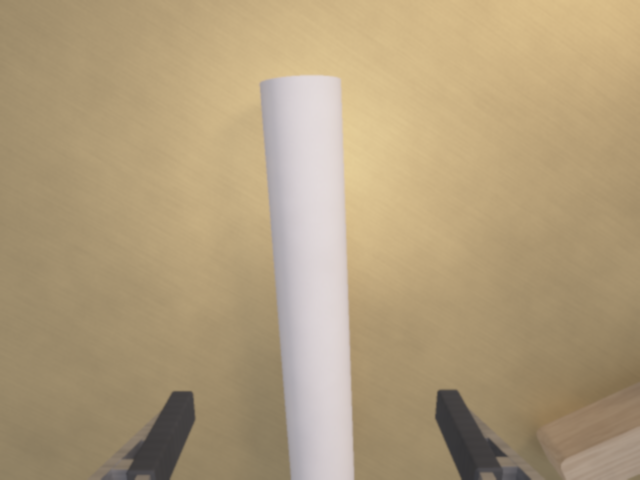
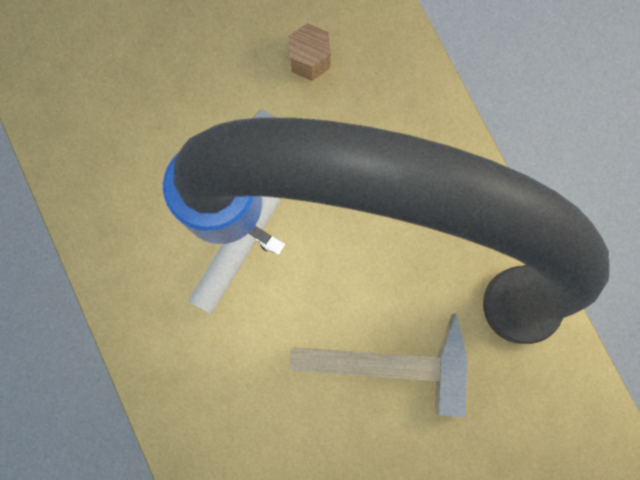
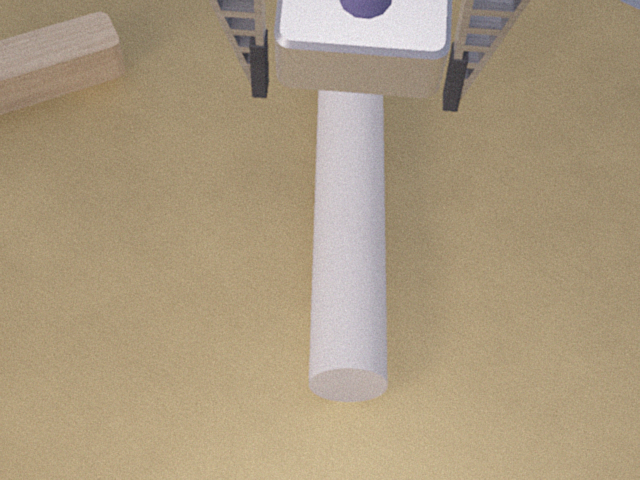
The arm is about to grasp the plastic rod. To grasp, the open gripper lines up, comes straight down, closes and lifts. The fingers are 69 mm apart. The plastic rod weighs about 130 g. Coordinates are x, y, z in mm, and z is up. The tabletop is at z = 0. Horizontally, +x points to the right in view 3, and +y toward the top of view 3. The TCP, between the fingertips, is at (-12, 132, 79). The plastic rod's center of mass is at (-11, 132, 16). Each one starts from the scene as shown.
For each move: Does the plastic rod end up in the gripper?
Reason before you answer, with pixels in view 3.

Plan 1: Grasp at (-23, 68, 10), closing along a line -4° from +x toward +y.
Open fingertips: (240, 317) and (405, 329)
Their height above the table: 10 mm
Way in: clear.
The fingers overlap it by 21 mm from their tips.
Width at the pads: 31 mm
Once gripped, the pads press on it head-on.
Weight: about 130 g
Center of mass: (349, 192), 65 mm horizontally from the middle of where it's gripped
The pads can hold that.
Answer: Yes

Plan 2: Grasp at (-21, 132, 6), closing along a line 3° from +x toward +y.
Open fingertips: (252, 205) and (403, 201)
Their height above the table: 6 mm
Way in: clear.
The fingers overlap it by 25 mm from their tips.
Width at the pads: 31 mm
Once gripped, the pads press on it head-on.
Weight: about 130 g
Center of mass: (349, 192), 1 mm horizontally from the middle of where it's gripped
The pads can hold that.
Answer: Yes

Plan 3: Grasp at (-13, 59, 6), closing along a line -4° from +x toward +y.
Open fingertips: (263, 341) and (429, 353)
Their height above the table: 6 mm
Way in: clear.
The fingers overlap it by 25 mm from their tips.
Width at the pads: 31 mm
Once gripped, the pads press on it head-on.
Weight: about 130 g
Center of mass: (349, 192), 73 mm horizontally from the middle of where it's gripped
The pads can hold that.
Answer: Yes

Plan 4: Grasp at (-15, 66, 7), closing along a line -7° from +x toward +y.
Open fingertips: (262, 322) and (425, 341)
Their height above the table: 7 mm
Way in: clear.
The fingers overlap it by 24 mm from their tips.
Width at the pads: 31 mm
Once gripped, the pads press on it about 5° from head-on.
Weight: about 130 g
Center of mass: (349, 192), 67 mm horizontally from the middle of where it's gripped
The pads can hold that.
Answer: Yes

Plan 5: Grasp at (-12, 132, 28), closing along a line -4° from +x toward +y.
Open fingertips: (270, 168) and (427, 180)
Their height above the table: 28 mm
Way in: clear.
The fingers overlap it by 3 mm from their tips.
They meet a corner or a slope.
That's too steep for friction to hold.
Answer: No

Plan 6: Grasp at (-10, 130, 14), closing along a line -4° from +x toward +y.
Open fingertips: (276, 191) and (429, 202)
Their height above the table: 14 mm
Way in: clear.
The fingers overlap it by 17 mm from their tips.
Width at the pads: 31 mm
Once gripped, the pads press on it head-on.
Weight: about 130 g
Center of mass: (349, 192), 2 mm horizontally from the middle of where it's gripped
The pads can hold that.
Answer: Yes

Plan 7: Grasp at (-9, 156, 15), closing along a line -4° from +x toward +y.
Open fingertips: (278, 147) and (427, 157)
Their height above the table: 15 mm
Way in: clear.
The fingers overlap it by 17 mm from their tips.
Width at the pads: 31 mm
Once gripped, the pads press on it head-on.
Weight: about 130 g
Center of mass: (349, 192), 24 mm horizontally from the middle of where it's gripped
The pads can hold that.
Answer: Yes
